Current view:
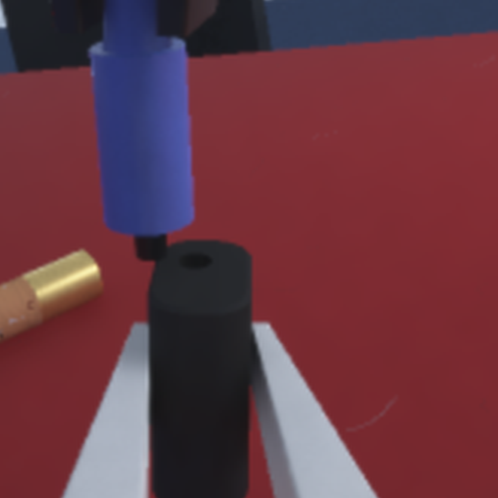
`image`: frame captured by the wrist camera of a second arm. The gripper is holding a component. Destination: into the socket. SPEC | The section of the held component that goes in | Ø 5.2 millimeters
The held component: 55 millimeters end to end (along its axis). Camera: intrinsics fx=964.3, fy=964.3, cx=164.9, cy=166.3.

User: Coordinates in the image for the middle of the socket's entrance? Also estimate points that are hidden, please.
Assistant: x=194, y=260
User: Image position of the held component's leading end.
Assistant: x=151, y=254
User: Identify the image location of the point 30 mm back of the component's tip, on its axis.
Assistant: x=139, y=70
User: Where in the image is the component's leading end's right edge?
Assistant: x=167, y=254
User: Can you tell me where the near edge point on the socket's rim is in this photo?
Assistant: x=195, y=268
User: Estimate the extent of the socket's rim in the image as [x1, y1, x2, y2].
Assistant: [177, 253, 212, 268]
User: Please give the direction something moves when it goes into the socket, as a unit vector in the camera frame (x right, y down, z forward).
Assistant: [0.02, 0.94, 0.34]
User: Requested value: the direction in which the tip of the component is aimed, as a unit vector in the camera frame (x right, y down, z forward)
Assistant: [0.06, 0.94, 0.33]
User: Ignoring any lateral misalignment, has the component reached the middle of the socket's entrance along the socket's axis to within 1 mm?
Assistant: Yes
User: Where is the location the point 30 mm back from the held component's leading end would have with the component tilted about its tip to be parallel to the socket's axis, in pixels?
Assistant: x=147, y=70
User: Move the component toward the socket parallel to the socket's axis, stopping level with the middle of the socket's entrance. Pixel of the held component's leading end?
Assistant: x=151, y=256
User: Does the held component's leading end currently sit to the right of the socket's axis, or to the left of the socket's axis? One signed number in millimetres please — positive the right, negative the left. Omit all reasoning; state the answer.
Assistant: -6.8
